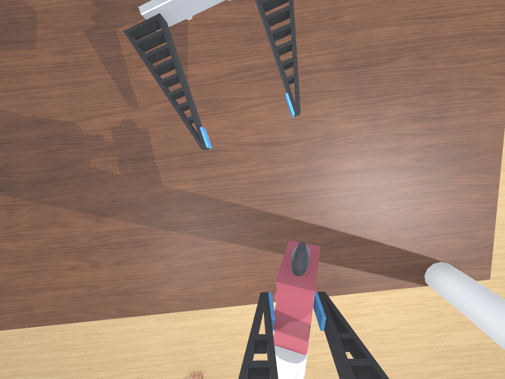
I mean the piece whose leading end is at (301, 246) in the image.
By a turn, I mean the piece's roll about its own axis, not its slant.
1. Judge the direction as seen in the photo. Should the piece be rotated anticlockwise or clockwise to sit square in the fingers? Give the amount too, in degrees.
anticlockwise, 20°
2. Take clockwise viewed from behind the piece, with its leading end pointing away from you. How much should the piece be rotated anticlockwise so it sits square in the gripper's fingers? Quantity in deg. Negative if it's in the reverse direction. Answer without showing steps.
-20
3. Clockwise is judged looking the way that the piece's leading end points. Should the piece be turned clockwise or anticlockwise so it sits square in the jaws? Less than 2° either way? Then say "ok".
clockwise
